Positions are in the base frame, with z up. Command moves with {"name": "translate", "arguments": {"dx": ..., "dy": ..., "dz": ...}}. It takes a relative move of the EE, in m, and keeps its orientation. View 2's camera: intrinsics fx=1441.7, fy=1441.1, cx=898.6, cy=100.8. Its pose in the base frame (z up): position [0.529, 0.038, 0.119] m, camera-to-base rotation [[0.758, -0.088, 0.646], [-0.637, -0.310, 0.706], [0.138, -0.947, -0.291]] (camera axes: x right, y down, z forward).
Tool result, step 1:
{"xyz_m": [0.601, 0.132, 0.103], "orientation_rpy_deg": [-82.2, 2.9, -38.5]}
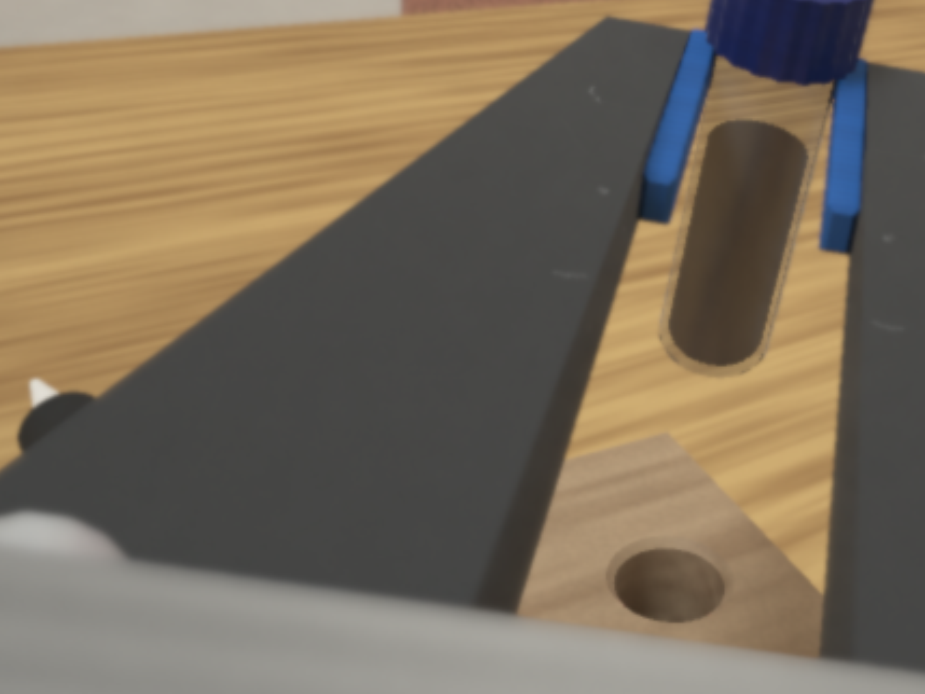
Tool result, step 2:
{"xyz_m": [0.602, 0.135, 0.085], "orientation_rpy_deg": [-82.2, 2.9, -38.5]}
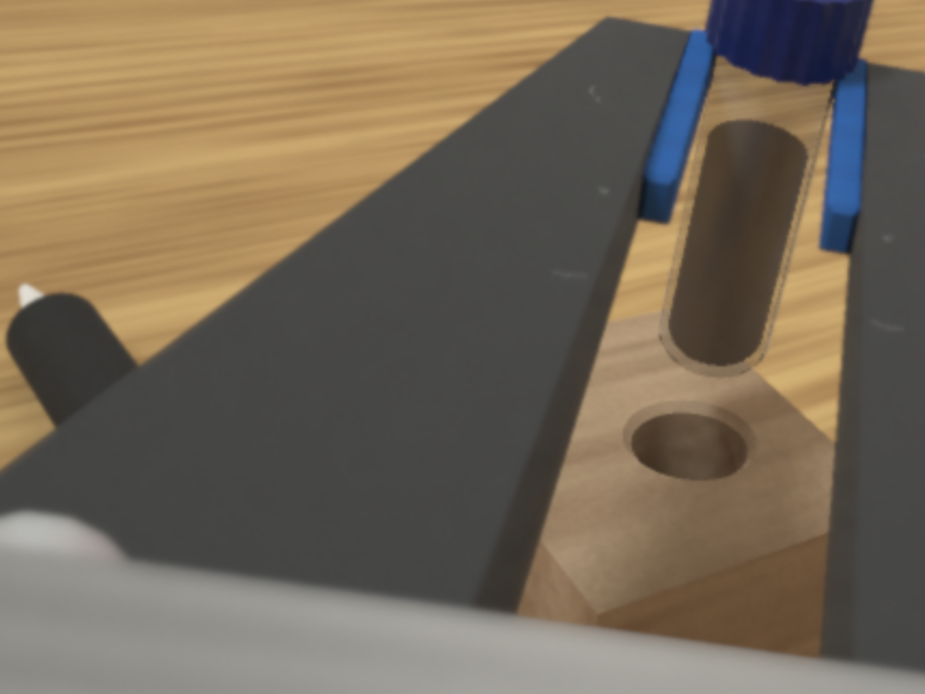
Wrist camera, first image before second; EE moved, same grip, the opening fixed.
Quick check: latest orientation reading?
[-82.2, 2.9, -38.5]
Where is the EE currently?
[0.602, 0.135, 0.085]
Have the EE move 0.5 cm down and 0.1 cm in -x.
{"name": "translate", "arguments": {"dx": -0.001, "dy": 0.000, "dz": -0.005}}
